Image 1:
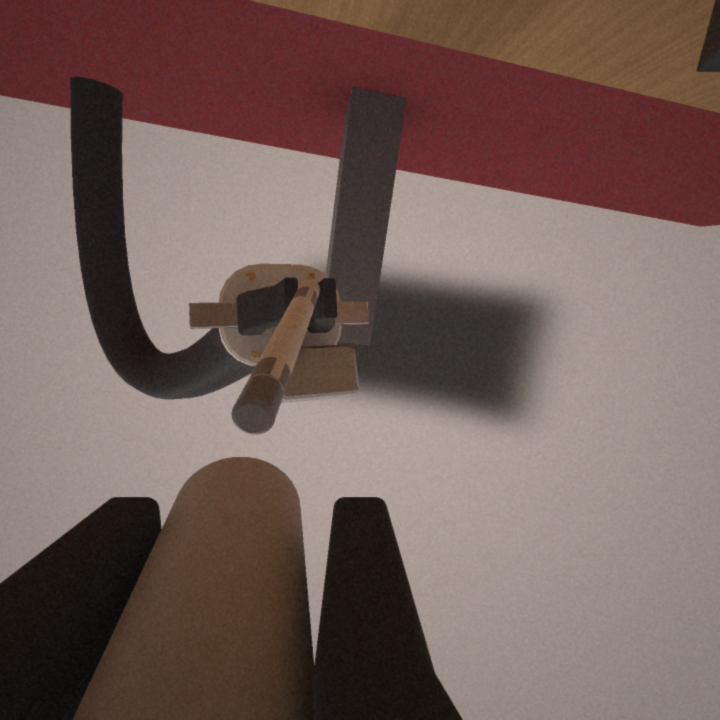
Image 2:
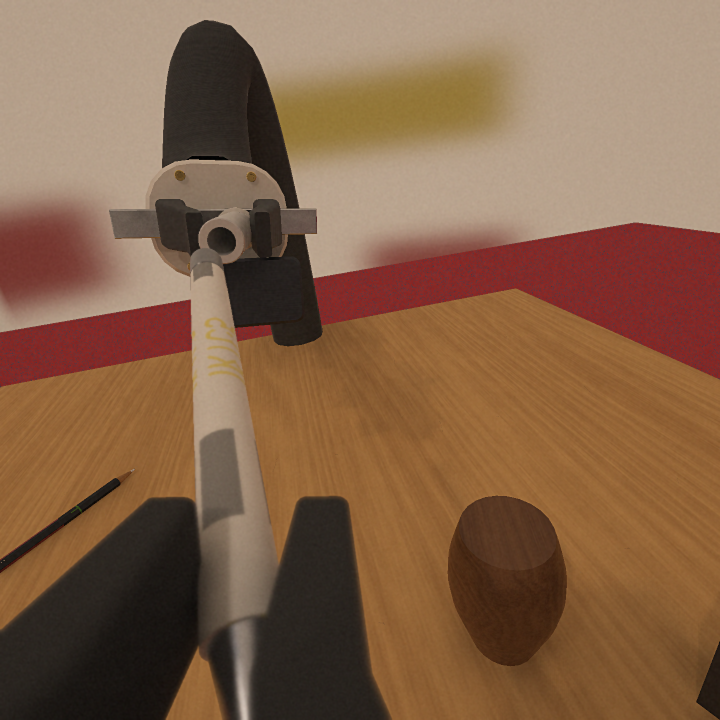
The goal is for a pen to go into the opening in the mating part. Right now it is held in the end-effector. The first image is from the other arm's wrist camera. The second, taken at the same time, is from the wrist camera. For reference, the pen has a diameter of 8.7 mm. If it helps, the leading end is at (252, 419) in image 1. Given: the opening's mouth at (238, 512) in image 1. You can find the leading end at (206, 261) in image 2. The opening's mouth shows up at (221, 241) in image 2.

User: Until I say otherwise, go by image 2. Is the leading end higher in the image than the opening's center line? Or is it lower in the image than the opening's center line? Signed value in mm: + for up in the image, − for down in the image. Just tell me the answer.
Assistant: -2.2

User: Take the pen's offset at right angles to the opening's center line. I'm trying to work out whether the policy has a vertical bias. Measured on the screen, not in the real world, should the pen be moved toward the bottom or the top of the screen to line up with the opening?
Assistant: Top

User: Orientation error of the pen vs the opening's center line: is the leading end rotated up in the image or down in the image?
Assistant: up

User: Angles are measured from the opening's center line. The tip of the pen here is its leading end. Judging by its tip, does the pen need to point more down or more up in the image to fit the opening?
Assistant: down

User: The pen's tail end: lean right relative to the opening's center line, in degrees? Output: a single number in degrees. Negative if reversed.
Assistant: 10

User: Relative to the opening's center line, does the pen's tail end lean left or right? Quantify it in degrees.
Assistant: right, 10°

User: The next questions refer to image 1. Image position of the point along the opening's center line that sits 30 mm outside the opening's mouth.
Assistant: (253, 429)

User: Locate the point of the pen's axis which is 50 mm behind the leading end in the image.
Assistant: (290, 332)

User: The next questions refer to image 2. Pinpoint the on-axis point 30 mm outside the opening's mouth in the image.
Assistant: (205, 253)

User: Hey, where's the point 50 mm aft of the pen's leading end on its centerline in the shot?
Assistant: (216, 355)

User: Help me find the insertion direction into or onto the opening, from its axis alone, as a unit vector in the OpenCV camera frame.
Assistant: [-0.16, -0.37, 0.92]

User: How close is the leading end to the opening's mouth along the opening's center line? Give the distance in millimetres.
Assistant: 30.2 mm

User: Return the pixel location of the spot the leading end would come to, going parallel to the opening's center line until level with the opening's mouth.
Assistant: (222, 247)

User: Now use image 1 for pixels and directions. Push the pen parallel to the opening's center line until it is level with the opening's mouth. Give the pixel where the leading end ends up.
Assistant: (236, 497)

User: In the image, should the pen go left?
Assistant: No

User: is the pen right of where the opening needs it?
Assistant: no
